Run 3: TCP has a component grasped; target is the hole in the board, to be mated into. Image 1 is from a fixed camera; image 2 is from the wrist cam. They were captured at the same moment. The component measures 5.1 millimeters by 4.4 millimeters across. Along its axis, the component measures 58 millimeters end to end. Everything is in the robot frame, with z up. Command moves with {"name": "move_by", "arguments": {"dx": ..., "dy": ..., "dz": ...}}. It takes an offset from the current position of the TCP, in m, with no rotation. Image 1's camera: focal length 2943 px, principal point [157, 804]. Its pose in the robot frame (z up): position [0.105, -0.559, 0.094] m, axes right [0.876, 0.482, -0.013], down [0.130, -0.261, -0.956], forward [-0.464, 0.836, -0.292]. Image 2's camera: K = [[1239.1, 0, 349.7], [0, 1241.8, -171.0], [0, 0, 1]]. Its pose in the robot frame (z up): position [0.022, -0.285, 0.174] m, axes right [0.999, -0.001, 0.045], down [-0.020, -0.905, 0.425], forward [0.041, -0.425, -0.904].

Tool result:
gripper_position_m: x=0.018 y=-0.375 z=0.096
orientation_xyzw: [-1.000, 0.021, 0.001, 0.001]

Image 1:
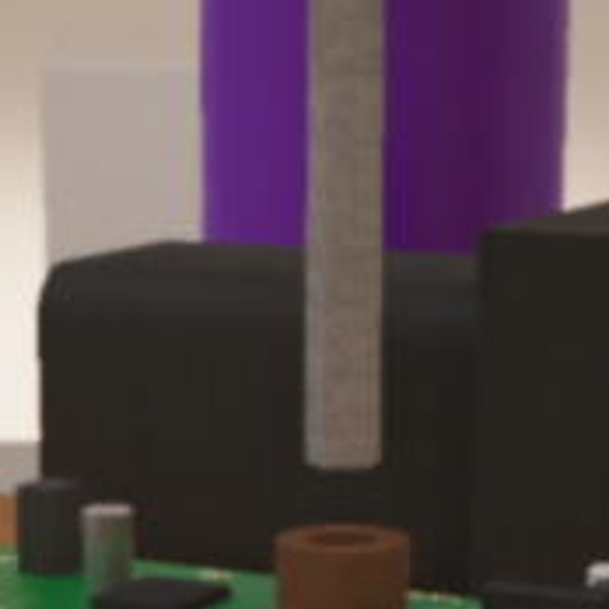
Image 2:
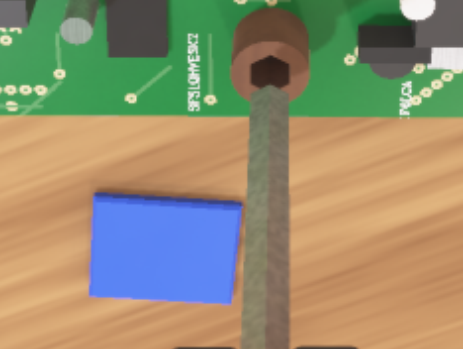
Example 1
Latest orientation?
[-1.000, 0.021, 0.001, 0.001]

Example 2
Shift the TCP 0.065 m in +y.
{"name": "move_by", "arguments": {"dx": 0.000, "dy": 0.065, "dz": 0.000}}

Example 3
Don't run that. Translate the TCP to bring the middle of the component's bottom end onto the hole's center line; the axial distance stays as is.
{"name": "move_by", "arguments": {"dx": 0.000, "dy": 0.000, "dz": 0.000}}
